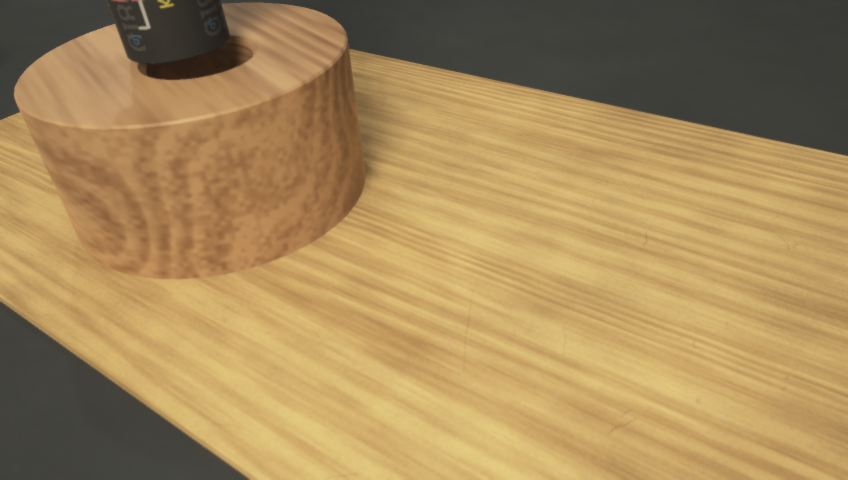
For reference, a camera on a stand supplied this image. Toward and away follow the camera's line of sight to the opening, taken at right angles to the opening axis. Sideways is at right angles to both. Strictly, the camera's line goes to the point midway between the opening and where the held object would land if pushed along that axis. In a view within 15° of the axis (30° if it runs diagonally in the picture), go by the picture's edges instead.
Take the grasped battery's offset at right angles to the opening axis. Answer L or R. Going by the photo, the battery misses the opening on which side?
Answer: L
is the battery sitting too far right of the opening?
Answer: no
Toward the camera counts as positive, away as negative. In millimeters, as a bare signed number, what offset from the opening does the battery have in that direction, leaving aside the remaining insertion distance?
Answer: -7
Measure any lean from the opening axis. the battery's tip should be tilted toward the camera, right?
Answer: no
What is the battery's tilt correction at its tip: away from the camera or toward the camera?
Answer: The tip needs 2° away from the camera.
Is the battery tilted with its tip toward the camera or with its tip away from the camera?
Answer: It's tilted 2° with its tip toward the camera.
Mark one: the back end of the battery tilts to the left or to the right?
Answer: left
